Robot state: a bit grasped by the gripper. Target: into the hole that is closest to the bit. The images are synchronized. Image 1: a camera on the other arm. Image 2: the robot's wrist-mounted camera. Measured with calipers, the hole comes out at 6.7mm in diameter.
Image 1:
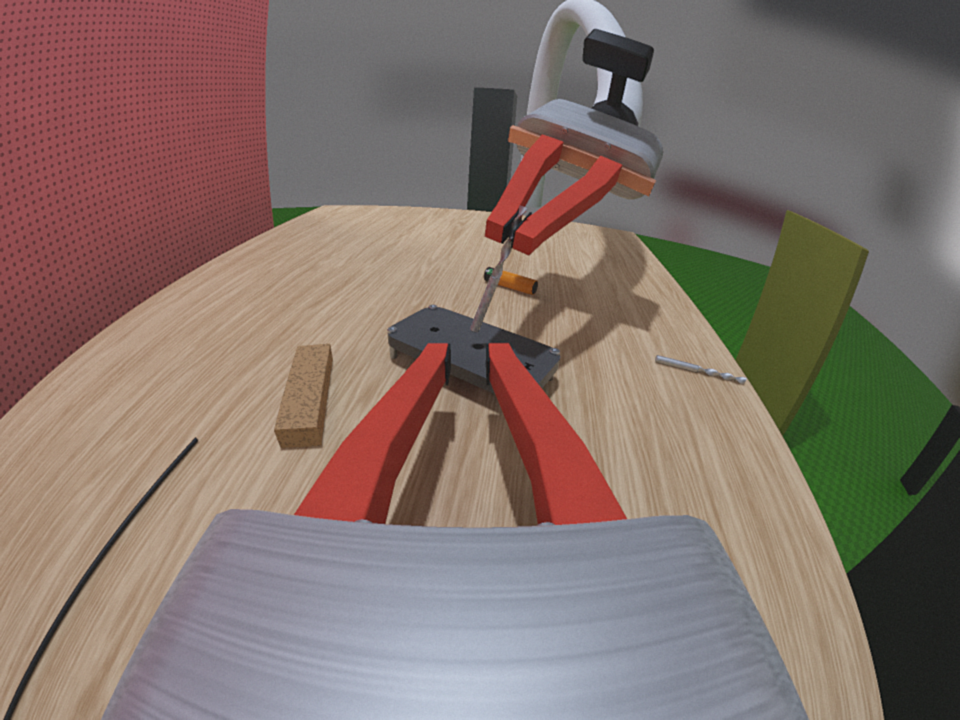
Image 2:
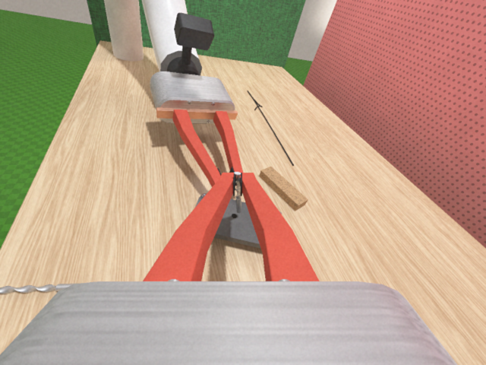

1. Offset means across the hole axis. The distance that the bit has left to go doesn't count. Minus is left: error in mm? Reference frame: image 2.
3.3 mm
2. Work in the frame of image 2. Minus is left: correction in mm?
-3.3 mm
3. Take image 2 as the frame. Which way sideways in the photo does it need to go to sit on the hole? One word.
left
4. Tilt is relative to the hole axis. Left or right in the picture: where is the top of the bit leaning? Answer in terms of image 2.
Left
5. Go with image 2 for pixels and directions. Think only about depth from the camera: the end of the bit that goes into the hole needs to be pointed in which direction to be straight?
Toward the camera
